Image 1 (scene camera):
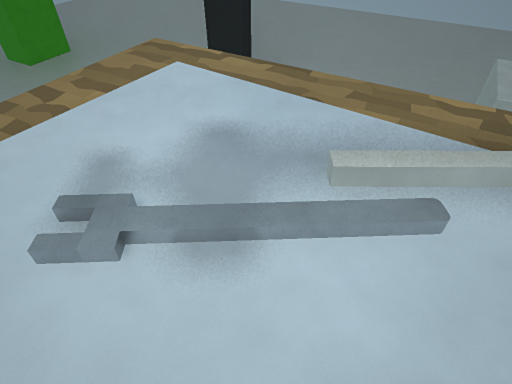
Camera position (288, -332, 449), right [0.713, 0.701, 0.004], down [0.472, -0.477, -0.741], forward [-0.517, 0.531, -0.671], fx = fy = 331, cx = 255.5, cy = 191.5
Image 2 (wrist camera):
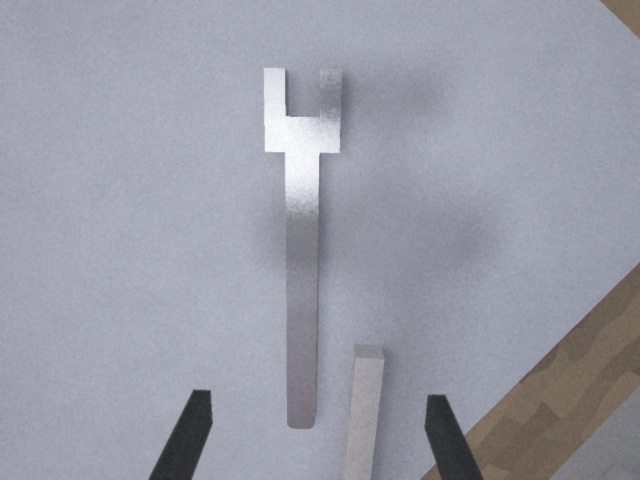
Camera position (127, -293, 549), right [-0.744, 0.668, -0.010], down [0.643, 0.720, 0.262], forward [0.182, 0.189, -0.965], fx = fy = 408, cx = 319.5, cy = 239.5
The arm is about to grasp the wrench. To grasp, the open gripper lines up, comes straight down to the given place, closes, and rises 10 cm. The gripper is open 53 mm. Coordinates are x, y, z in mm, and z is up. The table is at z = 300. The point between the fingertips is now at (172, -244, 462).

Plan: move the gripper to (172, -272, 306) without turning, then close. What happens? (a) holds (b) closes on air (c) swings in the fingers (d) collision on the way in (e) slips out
a

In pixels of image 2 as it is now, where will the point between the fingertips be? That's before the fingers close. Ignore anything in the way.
(290, 207)
